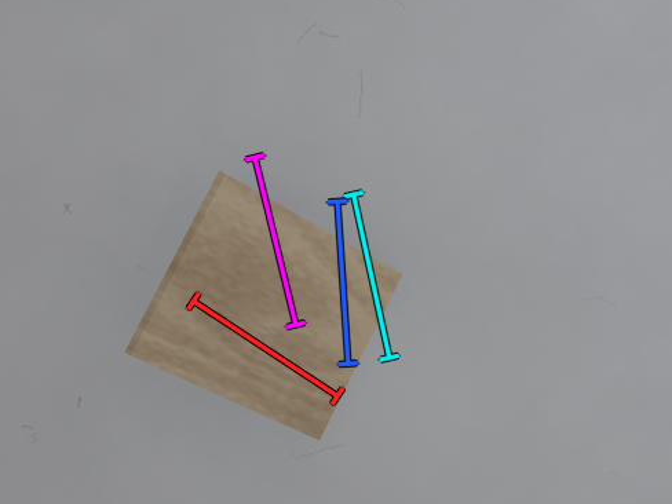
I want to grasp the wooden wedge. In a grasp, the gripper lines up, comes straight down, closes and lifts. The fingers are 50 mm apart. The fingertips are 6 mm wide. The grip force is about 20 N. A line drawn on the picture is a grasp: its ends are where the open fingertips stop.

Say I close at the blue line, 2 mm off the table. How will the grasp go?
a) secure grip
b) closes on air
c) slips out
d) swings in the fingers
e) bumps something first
e
